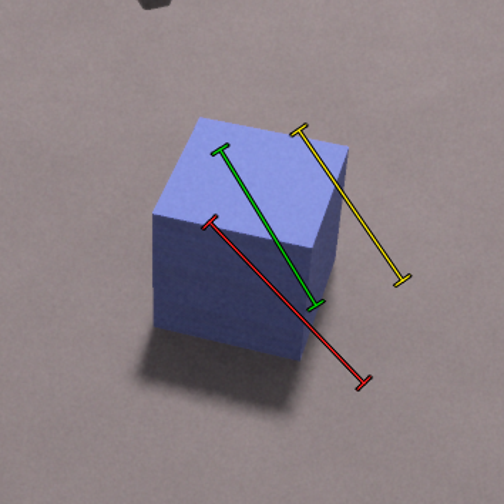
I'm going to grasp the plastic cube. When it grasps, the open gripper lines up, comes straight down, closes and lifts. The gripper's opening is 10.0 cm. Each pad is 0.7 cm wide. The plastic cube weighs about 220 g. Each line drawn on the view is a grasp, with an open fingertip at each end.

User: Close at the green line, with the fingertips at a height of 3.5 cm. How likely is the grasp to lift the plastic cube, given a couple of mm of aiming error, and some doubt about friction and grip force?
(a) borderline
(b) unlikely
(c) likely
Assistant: c
